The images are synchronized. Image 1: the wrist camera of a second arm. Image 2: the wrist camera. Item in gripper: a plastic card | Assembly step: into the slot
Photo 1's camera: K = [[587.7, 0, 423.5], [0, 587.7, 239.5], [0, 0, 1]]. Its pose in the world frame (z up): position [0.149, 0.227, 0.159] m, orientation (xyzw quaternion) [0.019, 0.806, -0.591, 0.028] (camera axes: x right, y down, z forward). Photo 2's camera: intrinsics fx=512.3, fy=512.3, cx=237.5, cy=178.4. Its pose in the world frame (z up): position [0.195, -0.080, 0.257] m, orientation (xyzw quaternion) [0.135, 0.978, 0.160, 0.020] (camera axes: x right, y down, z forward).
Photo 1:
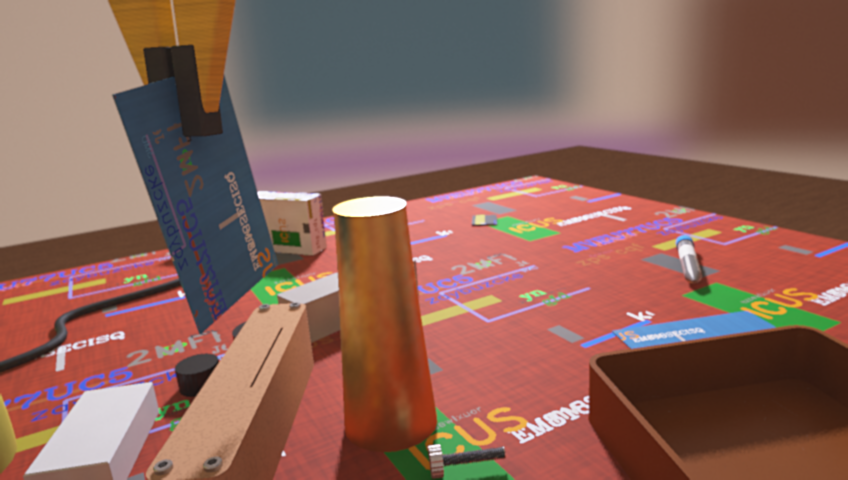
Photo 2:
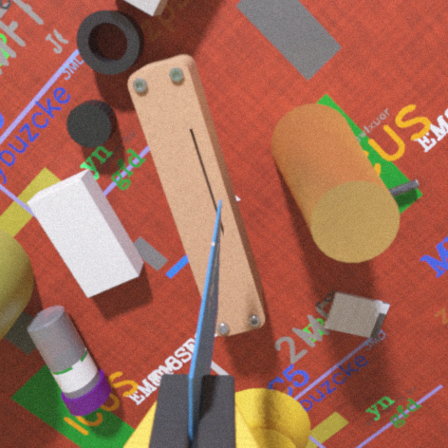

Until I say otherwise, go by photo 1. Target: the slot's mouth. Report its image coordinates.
x=268, y=354
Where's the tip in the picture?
x=242, y=296
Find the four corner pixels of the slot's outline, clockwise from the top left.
x=280, y=328, x=282, y=328, x=253, y=385, x=249, y=386
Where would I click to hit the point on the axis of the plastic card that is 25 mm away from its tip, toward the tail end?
x=224, y=239
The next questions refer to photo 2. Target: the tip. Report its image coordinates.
x=218, y=258
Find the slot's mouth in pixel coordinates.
x=208, y=184
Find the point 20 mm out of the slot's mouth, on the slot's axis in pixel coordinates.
x=206, y=200
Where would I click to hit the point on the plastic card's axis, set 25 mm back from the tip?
x=212, y=298
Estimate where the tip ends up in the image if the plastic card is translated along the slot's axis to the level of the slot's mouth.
x=221, y=222
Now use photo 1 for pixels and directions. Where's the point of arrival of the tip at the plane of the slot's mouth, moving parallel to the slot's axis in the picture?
x=256, y=377
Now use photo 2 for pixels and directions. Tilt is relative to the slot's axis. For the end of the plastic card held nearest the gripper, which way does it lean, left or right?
left
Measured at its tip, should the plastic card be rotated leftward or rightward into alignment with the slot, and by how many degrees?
Leftward, 2°
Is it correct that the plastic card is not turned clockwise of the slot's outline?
No
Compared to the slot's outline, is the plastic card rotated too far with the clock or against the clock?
with
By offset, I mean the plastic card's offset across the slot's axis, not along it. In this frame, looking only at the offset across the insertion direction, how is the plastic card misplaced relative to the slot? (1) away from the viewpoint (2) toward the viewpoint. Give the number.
1
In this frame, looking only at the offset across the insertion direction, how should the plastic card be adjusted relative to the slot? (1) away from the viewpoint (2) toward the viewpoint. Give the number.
2
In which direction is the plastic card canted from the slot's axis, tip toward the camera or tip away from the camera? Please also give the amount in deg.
8° toward
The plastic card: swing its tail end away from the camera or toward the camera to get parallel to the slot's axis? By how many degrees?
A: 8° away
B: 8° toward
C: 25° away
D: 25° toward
B
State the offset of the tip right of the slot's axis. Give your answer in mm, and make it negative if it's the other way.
7.7
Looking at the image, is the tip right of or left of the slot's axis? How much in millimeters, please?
7.7 mm right
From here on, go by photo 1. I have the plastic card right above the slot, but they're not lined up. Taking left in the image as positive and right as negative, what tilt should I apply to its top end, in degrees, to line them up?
-7°
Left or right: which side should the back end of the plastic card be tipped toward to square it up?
Right
